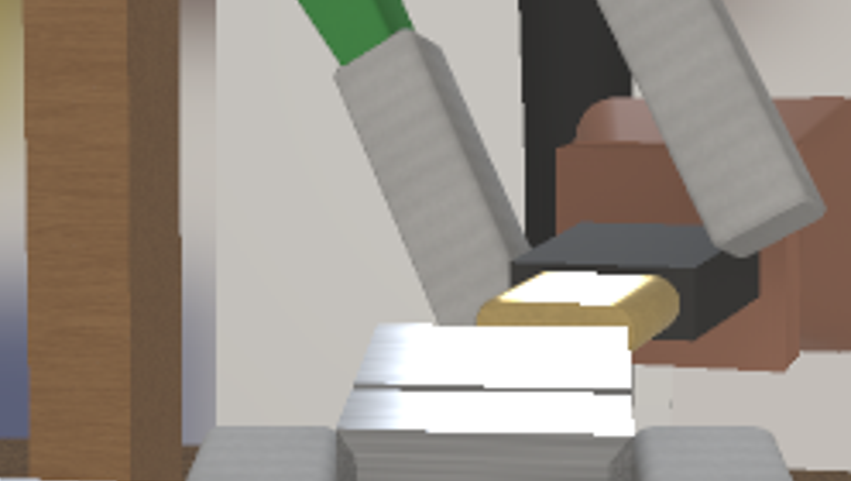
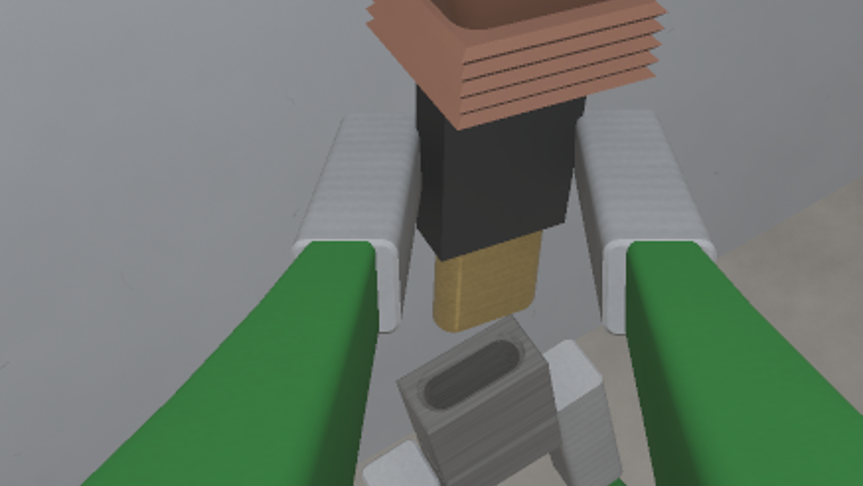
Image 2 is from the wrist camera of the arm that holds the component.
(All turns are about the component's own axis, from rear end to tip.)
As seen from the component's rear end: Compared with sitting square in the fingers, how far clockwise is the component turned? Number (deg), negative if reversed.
-29
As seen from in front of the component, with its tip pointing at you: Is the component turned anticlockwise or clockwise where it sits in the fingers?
clockwise
